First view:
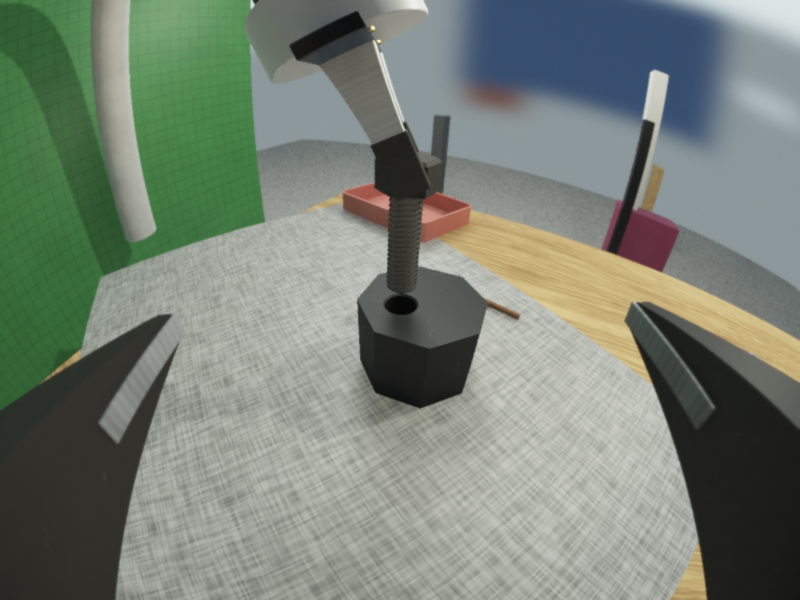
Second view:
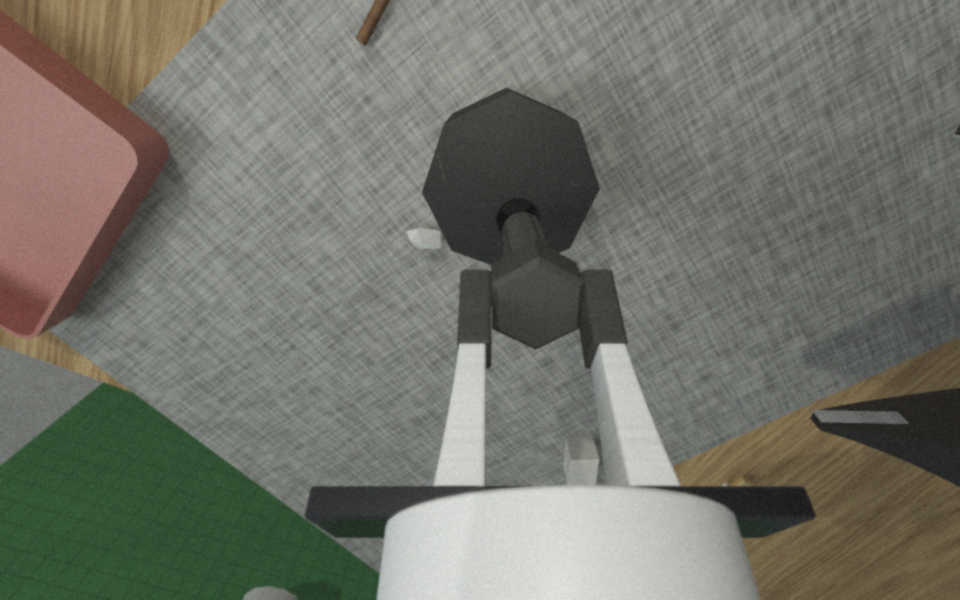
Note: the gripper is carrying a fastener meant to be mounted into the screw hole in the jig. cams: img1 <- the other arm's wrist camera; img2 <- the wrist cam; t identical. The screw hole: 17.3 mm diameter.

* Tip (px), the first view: (401, 285)
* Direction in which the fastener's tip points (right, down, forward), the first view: [-0.04, 0.80, 0.60]
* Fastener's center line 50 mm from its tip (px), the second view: (532, 282)
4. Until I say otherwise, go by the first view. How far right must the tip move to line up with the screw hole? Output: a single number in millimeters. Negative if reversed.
0.2
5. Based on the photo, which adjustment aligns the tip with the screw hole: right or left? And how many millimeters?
Right, 0.2 mm
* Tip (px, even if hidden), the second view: (521, 230)
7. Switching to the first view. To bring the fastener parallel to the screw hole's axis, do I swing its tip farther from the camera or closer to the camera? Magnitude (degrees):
0 degrees
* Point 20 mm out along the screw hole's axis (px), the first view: (402, 272)
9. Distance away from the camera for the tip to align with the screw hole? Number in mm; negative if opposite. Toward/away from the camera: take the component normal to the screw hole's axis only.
0.5
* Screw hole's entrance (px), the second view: (518, 220)
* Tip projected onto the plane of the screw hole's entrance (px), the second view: (519, 221)
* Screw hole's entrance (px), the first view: (400, 303)
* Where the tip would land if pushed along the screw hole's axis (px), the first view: (400, 304)
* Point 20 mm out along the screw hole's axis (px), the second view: (521, 235)
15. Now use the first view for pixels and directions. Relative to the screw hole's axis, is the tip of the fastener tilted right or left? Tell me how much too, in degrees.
0 degrees
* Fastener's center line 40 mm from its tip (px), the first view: (405, 212)
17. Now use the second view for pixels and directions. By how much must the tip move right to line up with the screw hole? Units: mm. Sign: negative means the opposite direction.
-0.5
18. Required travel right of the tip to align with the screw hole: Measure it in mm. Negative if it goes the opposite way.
-0.5
